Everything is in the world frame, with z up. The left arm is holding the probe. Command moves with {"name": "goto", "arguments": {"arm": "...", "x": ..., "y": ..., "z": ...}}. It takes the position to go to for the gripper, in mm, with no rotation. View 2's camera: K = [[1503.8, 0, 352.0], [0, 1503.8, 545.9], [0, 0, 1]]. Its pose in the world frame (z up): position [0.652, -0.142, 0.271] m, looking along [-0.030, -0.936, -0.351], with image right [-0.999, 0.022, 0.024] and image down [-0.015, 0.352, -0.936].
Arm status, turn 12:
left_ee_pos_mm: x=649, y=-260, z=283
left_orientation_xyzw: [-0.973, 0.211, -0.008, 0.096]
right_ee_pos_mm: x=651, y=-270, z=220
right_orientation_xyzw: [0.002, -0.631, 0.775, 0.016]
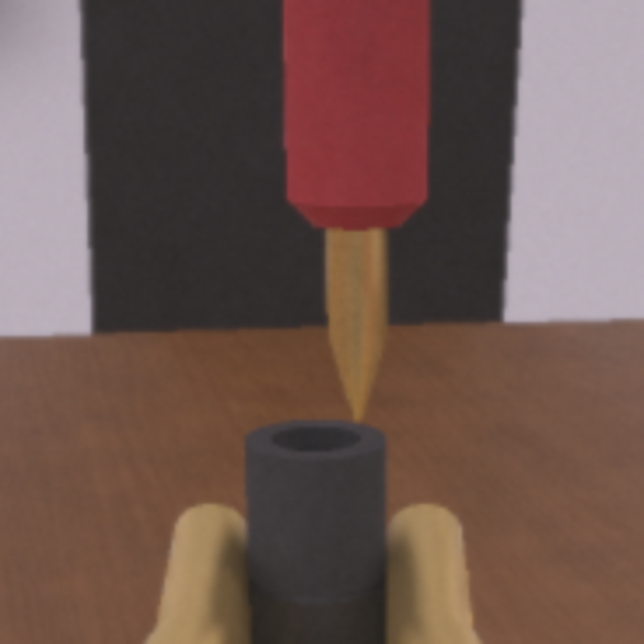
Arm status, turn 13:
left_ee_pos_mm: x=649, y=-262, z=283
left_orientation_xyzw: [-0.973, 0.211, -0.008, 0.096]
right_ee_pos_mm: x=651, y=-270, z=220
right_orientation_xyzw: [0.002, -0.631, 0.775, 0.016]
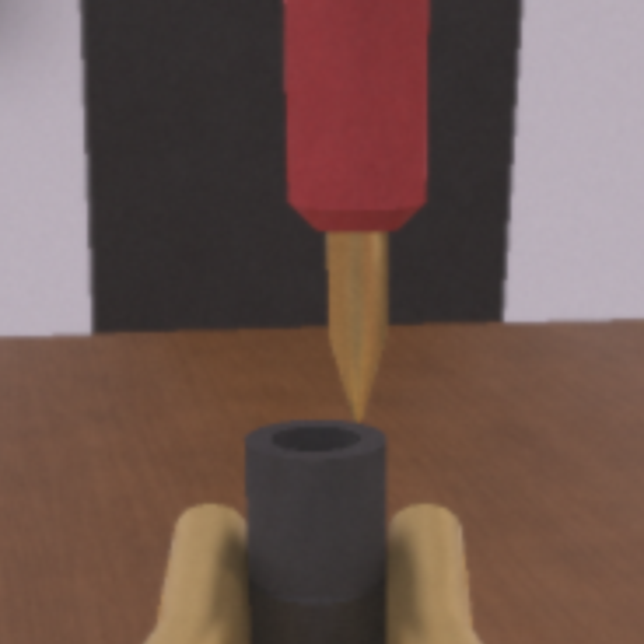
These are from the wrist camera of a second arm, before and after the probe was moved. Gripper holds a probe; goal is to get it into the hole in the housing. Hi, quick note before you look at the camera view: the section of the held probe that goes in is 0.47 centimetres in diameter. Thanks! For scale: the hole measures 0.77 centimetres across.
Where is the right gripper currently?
x=651, y=-270, z=220
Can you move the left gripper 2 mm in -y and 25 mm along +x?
{"name": "goto", "arguments": {"arm": "left", "x": 674, "y": -264, "z": 283}}
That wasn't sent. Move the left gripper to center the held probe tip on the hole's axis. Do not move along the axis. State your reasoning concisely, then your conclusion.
Now at x=649, y=-262, z=283
Move by x=4, y=-3, z=0
x: 649 + 4 = 653
y: -262 - 3 = -265
z: 283 + 0 = 283
=> {"name": "goto", "arguments": {"arm": "left", "x": 653, "y": -265, "z": 283}}
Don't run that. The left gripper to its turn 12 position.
{"name": "goto", "arguments": {"arm": "left", "x": 649, "y": -260, "z": 283}}
